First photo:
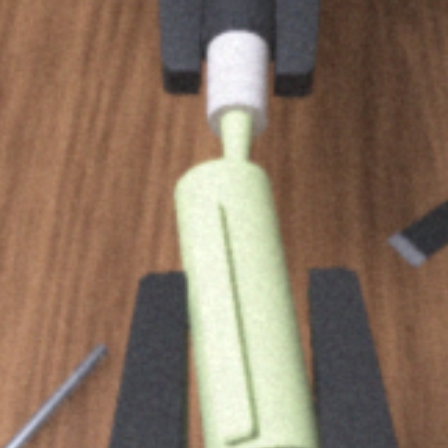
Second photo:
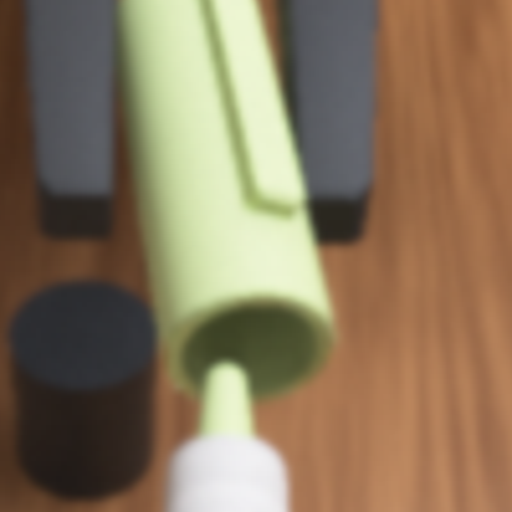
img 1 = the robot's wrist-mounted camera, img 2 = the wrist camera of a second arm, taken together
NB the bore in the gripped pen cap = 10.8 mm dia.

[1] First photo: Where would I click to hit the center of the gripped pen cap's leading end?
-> (222, 190)

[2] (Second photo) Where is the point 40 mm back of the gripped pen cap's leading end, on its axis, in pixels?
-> (184, 36)

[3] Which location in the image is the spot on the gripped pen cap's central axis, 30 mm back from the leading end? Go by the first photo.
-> (252, 381)

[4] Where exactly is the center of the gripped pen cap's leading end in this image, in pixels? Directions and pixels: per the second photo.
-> (250, 352)

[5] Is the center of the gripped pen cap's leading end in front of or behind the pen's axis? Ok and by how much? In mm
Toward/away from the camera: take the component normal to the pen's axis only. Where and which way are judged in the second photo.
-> 0.0 mm

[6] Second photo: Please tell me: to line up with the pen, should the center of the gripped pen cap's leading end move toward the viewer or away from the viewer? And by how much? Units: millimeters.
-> 0.0 mm

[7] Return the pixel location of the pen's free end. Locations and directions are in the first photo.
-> (236, 174)

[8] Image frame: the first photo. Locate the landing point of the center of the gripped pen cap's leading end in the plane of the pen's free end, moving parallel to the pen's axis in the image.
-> (222, 173)

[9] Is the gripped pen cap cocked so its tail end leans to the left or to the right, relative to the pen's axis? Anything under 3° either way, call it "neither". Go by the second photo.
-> Left

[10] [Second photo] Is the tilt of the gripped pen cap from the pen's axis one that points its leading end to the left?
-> No

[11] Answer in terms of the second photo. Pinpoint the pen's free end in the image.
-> (225, 379)

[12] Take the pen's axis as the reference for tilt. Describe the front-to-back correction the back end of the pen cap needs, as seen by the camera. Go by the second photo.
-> Leaning away from the camera

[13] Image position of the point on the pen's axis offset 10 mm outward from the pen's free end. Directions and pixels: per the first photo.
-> (235, 233)

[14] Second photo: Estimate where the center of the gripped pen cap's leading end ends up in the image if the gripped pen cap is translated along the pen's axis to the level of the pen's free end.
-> (250, 378)
